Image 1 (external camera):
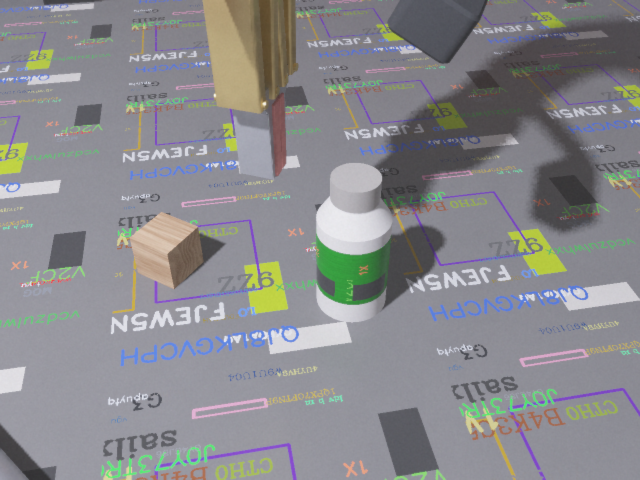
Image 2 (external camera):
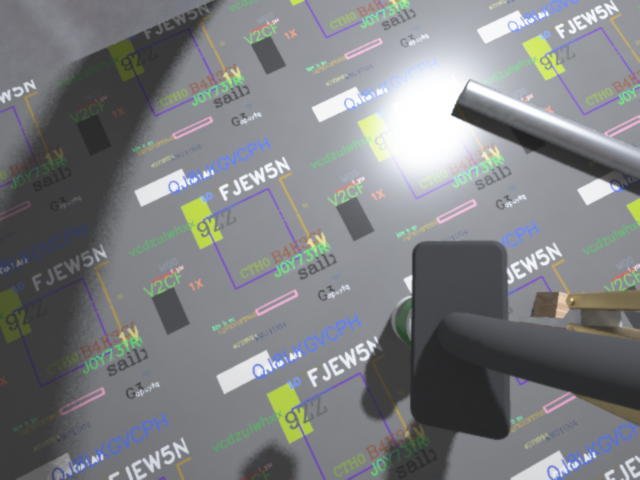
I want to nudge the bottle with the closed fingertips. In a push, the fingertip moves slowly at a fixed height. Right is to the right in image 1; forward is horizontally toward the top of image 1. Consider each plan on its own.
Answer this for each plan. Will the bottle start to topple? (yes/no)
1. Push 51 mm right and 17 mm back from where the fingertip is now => yes
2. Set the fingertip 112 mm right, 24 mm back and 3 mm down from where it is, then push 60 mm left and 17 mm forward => yes
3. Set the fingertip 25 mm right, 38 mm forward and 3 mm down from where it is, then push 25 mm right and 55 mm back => yes
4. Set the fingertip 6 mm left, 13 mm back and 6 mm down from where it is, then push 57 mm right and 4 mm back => yes
